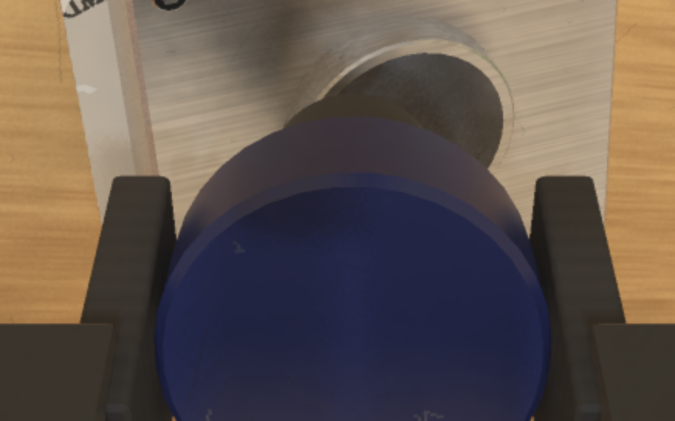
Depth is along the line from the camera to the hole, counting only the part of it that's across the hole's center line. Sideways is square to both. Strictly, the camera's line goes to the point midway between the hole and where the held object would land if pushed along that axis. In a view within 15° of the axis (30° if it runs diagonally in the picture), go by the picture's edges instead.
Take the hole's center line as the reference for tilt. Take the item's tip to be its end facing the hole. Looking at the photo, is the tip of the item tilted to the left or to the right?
To the right.
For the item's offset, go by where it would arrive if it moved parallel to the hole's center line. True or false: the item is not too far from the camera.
True
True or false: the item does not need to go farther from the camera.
False
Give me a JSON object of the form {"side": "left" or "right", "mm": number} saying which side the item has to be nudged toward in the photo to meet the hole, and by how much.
{"side": "right", "mm": 8.3}
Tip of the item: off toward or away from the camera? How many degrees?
Away, 16.2°
